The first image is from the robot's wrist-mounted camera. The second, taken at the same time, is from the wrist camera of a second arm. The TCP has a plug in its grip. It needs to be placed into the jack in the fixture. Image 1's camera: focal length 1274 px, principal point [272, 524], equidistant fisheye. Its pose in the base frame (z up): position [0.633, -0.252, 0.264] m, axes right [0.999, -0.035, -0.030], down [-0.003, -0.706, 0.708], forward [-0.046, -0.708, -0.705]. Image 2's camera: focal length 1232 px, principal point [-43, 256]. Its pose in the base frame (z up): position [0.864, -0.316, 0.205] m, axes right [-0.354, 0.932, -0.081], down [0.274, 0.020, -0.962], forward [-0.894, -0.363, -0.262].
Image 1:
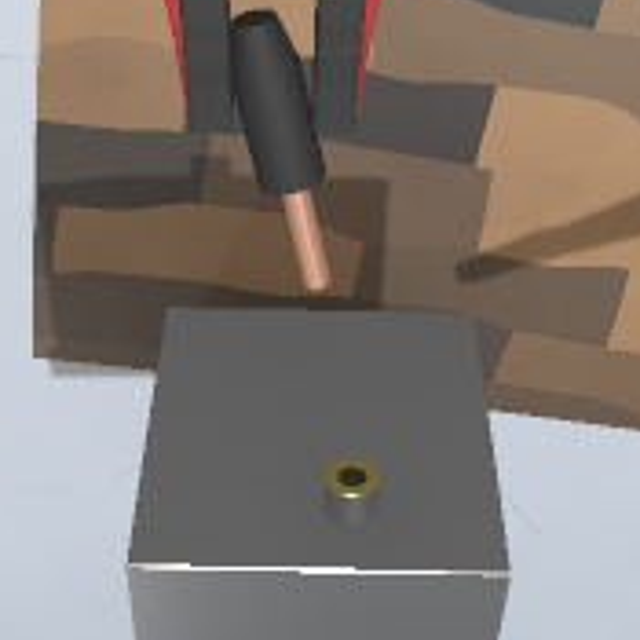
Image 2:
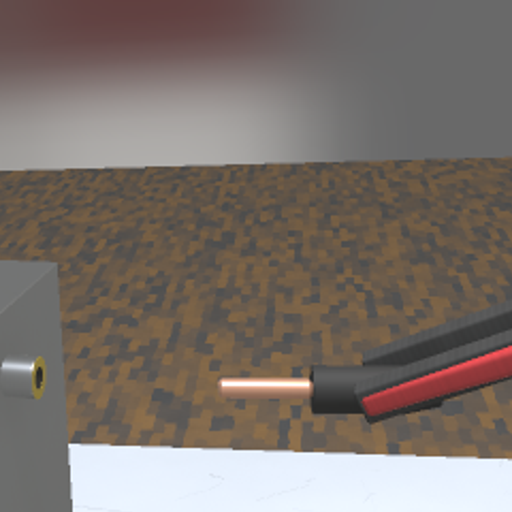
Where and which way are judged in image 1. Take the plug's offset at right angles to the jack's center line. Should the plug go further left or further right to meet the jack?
right

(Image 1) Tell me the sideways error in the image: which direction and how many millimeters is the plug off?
Left, 6.5 mm

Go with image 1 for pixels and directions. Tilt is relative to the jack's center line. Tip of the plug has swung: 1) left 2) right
2

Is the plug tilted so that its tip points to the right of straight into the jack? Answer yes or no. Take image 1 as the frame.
yes

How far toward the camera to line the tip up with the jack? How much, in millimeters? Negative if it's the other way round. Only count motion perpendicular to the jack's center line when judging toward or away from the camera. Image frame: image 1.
+1.8

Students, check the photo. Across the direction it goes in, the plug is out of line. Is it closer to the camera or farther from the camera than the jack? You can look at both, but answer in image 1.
Farther

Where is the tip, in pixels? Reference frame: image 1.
[318, 284]

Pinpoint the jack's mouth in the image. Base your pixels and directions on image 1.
[352, 476]

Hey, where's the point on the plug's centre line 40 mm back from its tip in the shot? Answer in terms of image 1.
[256, 33]

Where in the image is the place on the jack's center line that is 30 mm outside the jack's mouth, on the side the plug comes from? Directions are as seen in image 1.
[360, 327]

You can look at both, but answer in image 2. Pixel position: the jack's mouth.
[38, 377]

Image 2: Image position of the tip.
[219, 388]

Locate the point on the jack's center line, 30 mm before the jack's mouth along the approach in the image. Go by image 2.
[182, 388]

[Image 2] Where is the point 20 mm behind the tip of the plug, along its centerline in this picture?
[322, 389]

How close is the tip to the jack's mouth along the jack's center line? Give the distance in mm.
35.9 mm

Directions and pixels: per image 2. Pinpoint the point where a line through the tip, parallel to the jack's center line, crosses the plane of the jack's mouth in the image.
[49, 376]

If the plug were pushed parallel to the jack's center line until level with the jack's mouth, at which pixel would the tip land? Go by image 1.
[312, 467]

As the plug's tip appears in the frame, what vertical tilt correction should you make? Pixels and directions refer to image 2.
Tip tilted up

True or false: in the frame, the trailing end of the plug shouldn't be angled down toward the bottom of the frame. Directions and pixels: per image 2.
False
